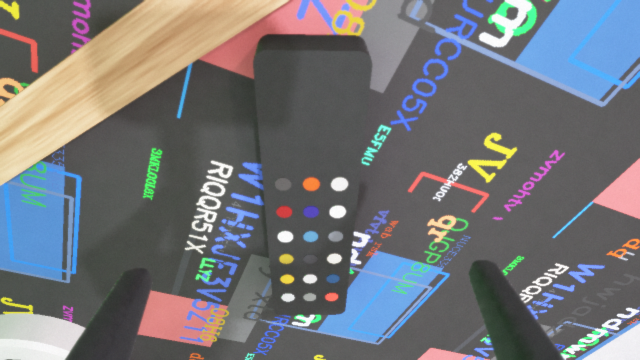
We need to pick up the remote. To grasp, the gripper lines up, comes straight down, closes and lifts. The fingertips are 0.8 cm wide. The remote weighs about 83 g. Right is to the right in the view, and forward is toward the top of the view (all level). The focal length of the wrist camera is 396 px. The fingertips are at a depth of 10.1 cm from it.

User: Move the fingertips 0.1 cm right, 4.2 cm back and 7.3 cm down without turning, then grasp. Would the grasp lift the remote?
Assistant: Yes.

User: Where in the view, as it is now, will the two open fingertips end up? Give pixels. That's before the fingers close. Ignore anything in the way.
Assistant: [224, 205] and [399, 201]

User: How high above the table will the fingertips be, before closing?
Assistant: 0.9 cm

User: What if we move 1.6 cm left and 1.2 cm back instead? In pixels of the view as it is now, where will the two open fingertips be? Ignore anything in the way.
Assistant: [102, 304] and [402, 297]

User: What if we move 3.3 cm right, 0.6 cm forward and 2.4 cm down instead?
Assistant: [284, 193] and [559, 188]

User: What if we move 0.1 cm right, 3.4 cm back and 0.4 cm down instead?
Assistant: [188, 333] and [445, 326]

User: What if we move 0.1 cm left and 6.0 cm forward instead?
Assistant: [44, 40] and [548, 35]

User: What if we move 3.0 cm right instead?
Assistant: [270, 273] and [586, 265]

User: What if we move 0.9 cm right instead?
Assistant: [184, 275] and [502, 267]
